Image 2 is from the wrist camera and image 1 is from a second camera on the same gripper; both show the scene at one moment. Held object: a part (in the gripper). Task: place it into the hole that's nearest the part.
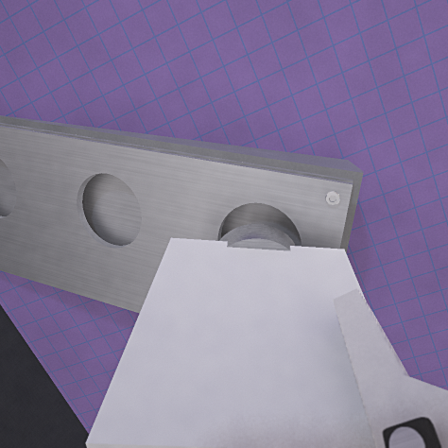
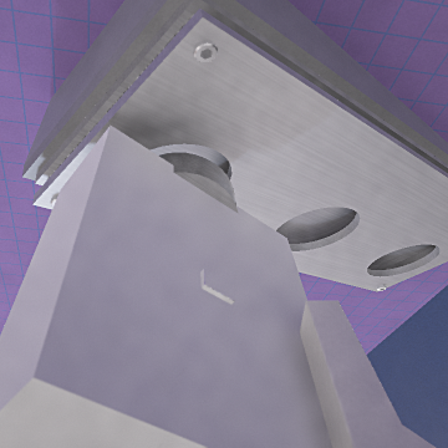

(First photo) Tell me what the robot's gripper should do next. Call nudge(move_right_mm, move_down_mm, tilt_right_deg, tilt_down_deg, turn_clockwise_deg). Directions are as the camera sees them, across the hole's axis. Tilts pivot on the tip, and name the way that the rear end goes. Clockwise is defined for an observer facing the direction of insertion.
nudge(-1.2, -2.0, -17, -14, 0)
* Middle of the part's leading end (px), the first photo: (256,257)
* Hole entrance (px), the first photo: (258,245)
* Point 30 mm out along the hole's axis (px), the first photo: (228,281)
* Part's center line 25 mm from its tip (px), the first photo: (256,310)
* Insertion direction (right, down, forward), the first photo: [0.28, -0.24, 0.93]
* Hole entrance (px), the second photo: (175,181)
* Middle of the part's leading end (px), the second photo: (178,197)
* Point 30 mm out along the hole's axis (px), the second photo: (190,283)
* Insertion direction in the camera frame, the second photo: [-0.14, -0.75, 0.65]
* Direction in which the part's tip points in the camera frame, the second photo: [-0.01, -0.48, 0.88]
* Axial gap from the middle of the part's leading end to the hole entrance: 7.0 mm
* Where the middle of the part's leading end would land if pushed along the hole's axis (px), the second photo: (175,176)
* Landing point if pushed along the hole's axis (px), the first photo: (261,250)
